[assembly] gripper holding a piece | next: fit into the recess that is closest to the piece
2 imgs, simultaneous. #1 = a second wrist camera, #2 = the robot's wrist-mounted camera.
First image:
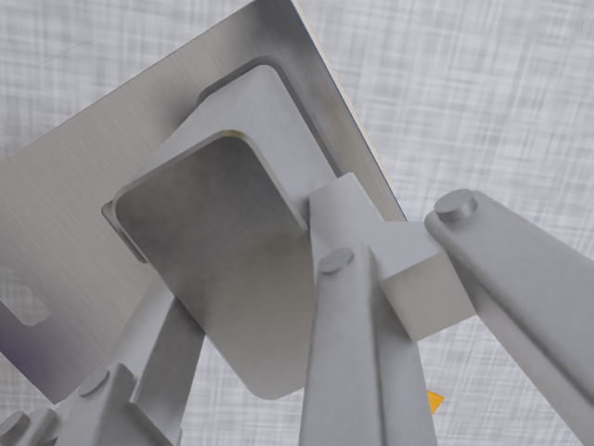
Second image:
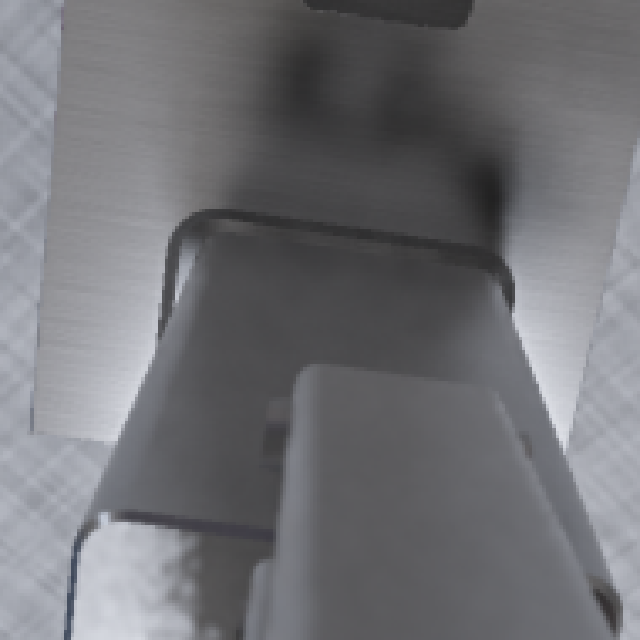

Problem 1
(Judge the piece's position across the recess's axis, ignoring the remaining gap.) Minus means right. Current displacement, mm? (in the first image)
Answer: 1.0 mm

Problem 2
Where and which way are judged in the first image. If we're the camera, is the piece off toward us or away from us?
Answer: toward us
